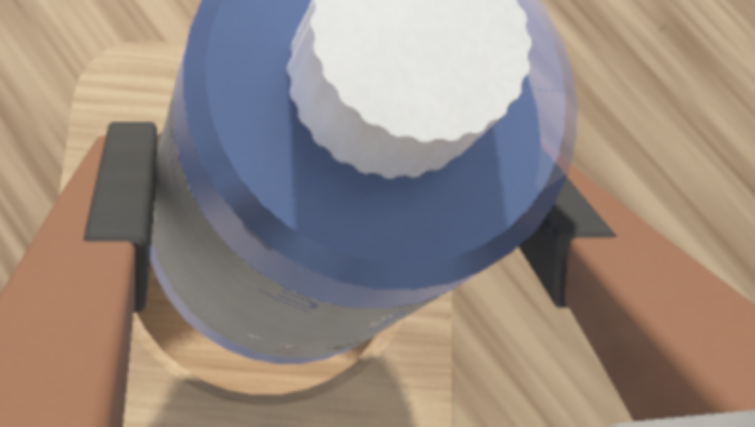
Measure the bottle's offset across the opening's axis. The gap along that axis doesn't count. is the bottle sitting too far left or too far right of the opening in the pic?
too far right
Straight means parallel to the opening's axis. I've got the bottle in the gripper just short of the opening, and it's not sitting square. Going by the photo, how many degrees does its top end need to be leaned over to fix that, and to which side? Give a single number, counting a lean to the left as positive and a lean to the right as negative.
6°
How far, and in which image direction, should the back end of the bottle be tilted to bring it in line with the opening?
6° to the left
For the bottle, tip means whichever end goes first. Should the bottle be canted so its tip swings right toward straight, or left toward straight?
Right
